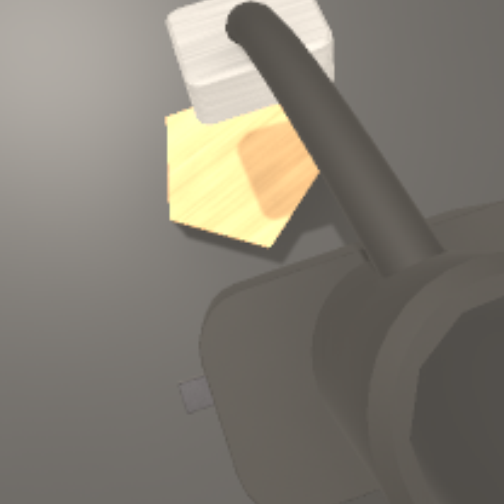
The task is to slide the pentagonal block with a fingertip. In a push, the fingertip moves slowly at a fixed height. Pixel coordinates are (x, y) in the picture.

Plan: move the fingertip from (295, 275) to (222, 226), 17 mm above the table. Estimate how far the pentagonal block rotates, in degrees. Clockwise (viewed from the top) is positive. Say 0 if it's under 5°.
20
